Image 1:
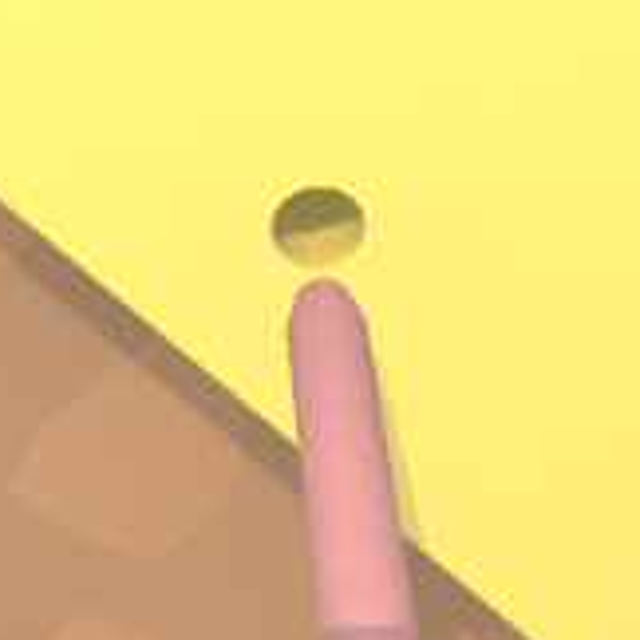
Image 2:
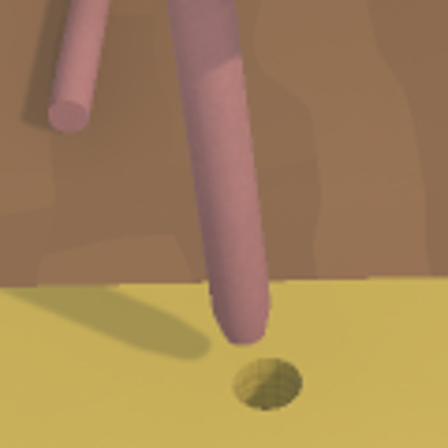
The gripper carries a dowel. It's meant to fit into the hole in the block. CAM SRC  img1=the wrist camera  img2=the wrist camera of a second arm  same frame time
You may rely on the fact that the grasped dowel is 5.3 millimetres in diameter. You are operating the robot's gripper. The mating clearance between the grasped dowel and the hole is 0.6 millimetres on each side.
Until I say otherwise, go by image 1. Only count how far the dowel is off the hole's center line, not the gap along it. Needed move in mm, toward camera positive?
3 mm

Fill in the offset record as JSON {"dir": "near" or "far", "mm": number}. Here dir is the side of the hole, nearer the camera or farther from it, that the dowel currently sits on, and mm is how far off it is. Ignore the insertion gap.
{"dir": "far", "mm": 3}

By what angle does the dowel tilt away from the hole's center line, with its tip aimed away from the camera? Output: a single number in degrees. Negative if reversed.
-6

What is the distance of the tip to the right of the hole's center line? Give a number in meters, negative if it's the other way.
-0.001

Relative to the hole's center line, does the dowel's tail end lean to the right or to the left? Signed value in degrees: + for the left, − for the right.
1
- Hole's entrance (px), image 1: [318, 228]
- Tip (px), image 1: [322, 299]
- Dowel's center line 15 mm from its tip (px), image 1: [343, 455]
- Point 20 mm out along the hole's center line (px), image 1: [347, 397]
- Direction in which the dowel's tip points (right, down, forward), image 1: [0.05, -0.57, 0.82]
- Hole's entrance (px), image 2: [267, 383]
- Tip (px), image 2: [245, 332]
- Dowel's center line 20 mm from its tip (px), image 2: [221, 154]
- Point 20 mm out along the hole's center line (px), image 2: [264, 222]
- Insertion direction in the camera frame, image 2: [-0.07, 0.79, 0.61]
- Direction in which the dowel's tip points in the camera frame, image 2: [0.02, 0.83, 0.56]
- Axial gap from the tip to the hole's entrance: 0.005 m
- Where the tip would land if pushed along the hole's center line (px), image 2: [246, 368]
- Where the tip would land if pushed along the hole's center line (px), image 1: [316, 263]
